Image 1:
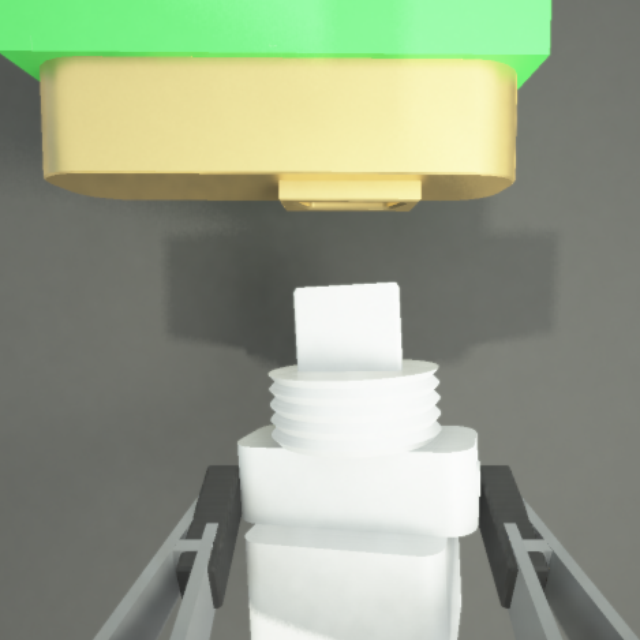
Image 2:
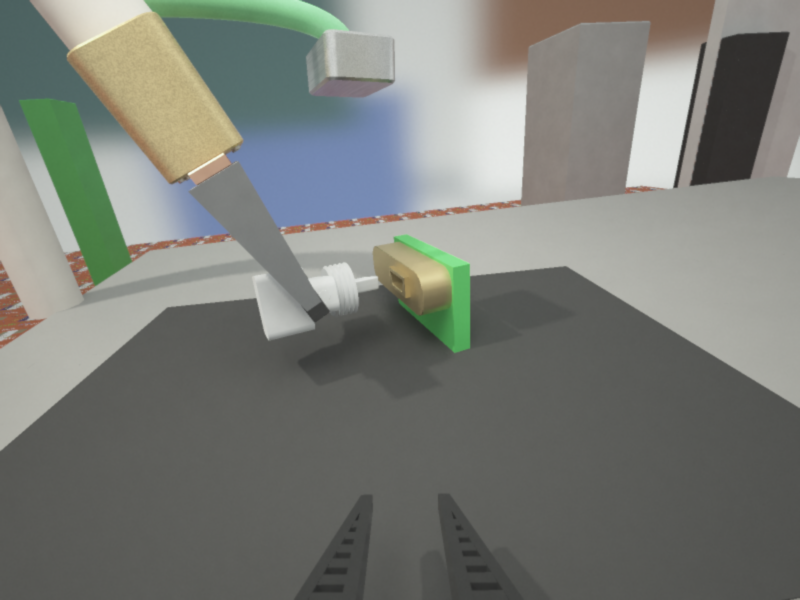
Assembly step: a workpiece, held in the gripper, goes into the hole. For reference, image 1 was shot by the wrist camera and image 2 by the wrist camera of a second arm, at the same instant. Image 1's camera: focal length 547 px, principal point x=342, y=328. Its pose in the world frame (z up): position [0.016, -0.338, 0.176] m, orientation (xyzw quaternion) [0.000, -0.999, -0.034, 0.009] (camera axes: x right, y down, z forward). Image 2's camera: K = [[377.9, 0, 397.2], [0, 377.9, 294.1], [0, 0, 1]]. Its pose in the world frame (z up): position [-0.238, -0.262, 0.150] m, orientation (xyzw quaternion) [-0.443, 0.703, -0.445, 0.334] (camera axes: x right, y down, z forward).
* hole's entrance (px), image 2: x=396, y=281
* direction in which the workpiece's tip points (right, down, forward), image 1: [-0.05, -1.00, -0.05]
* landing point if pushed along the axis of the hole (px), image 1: x=349, y=204
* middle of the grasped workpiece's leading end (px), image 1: x=348, y=285
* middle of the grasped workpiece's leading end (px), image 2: x=373, y=282

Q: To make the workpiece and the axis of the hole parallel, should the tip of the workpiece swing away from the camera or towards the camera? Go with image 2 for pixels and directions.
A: towards

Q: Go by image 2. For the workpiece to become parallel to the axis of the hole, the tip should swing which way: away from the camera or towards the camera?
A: towards
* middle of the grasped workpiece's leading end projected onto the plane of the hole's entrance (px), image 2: x=396, y=277

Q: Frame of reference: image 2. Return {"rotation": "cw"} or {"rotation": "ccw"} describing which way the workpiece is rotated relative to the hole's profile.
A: {"rotation": "ccw"}
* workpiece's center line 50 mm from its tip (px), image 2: x=305, y=297
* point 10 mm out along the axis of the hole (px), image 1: x=349, y=250
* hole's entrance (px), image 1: x=349, y=206
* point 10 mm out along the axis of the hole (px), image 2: x=384, y=284

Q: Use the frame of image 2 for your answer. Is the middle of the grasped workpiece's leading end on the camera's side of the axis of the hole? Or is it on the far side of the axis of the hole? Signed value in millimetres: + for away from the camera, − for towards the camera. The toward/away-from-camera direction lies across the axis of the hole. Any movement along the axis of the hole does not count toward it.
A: -1.1

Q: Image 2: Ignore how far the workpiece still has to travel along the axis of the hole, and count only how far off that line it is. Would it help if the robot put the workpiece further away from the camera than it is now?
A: Yes

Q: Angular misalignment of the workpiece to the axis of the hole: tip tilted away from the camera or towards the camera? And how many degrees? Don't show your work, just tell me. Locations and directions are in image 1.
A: away, 0.9°

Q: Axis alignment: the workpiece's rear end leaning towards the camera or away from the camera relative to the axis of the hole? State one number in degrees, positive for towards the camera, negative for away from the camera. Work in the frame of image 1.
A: 0.9
